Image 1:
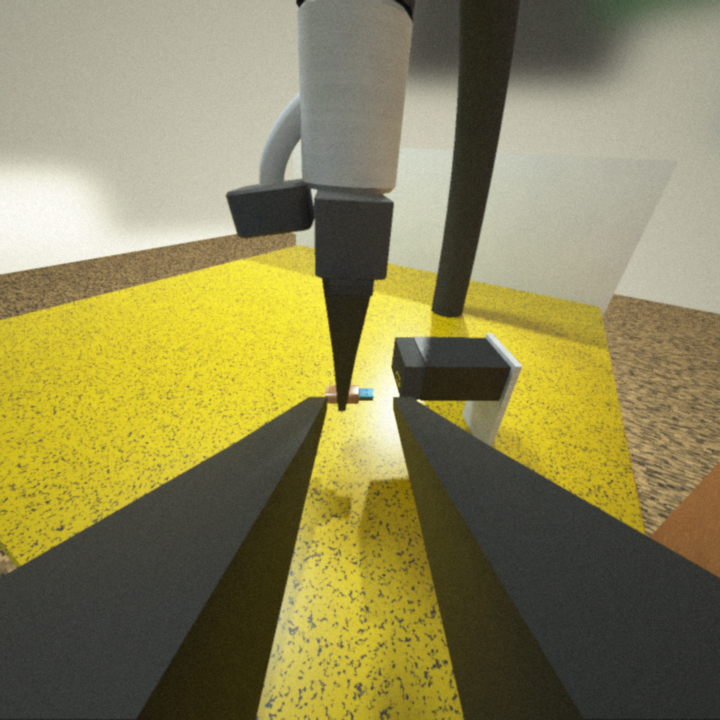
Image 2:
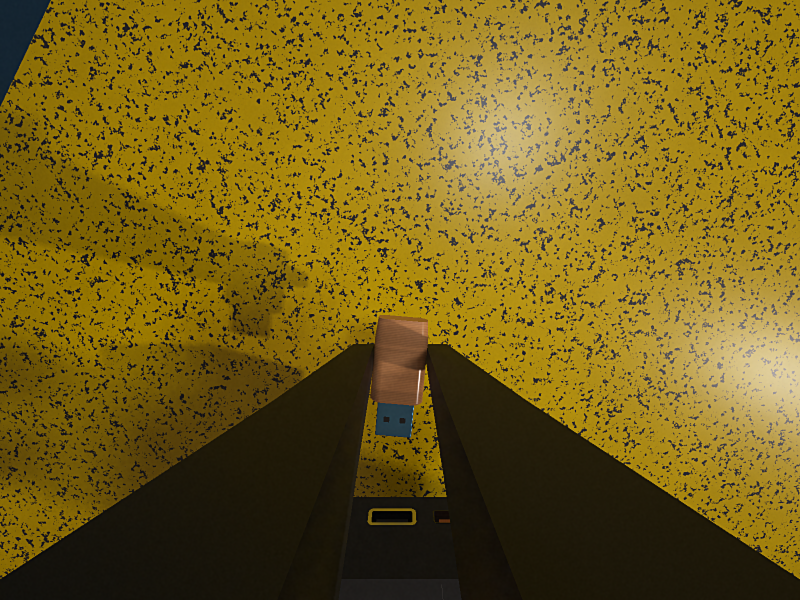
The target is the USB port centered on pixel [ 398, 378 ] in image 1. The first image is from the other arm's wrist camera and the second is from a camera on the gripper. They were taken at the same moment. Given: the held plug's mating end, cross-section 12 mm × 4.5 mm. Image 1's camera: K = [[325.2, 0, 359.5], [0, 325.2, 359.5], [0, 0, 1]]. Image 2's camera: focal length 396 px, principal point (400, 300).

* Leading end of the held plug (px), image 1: (373, 394)
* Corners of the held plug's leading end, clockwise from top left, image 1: (373, 387), (373, 396), (373, 401), (373, 392)
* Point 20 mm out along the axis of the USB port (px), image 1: (373, 378)
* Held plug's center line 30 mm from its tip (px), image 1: (337, 394)
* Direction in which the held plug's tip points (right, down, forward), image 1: [1.00, 0.00, -0.02]
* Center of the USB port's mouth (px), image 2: (392, 516)
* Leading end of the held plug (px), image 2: (393, 433)
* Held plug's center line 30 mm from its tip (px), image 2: (400, 346)
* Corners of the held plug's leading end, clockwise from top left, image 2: (375, 429), (410, 432), (411, 438), (374, 435)
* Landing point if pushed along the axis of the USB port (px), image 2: (393, 484)
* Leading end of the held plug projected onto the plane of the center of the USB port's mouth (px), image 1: (395, 394)
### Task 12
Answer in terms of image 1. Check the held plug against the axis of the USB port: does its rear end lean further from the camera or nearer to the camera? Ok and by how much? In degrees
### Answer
Further, 6°
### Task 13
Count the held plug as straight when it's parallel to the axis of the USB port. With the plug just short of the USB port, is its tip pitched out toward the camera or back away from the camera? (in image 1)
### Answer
Out toward the camera
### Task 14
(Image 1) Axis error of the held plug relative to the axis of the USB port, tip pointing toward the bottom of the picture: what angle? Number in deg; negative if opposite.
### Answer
0
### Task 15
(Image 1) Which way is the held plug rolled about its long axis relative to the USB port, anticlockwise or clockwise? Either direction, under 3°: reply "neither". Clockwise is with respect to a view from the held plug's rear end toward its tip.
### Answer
neither
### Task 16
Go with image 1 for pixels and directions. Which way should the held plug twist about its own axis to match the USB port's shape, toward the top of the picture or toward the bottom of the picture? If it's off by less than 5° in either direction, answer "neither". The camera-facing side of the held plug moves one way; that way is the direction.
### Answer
neither
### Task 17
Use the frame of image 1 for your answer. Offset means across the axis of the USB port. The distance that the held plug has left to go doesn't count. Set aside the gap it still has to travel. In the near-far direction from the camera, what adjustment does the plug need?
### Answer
Move it nearer the camera.
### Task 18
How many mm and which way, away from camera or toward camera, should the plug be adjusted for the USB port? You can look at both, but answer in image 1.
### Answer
9 mm toward the camera.
